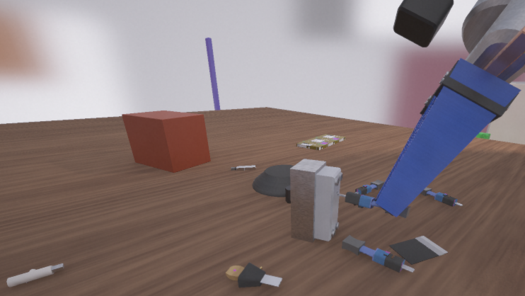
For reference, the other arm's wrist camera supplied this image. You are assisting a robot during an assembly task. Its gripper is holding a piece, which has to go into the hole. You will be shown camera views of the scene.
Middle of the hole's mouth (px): [337, 192]
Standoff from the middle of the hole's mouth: 0.1 cm
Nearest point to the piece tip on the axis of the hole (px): [338, 192]
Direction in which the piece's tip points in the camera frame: [-0.85, -0.24, 0.48]
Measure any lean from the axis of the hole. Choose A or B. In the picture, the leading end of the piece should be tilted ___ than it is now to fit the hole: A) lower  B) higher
A
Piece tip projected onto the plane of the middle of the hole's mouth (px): [337, 194]
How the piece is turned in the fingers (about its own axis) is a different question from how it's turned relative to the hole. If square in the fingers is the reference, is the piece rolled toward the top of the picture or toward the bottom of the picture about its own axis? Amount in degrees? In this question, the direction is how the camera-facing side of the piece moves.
Unclear from this view: probably between 21° up and 68° down. I'd look again from closer, or from another side.
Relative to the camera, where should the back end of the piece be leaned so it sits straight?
Away from the camera
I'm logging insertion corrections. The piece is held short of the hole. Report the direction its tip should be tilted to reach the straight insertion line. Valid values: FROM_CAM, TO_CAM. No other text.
TO_CAM
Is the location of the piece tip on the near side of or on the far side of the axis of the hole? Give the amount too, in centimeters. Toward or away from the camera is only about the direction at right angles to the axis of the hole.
Unclear from this view: somewhere between 0.7 cm to the near side and 1.0 cm to the far side. I'd look again from closer, or from another side.
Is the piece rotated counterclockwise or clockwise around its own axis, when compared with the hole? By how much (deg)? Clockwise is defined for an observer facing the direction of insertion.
Can't tell exactly from this view: probably between 89° clockwise and 1° counterclockwise. I'd look again from closer, or from another side.
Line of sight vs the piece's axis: 68°
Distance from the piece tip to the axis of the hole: 0.2 cm
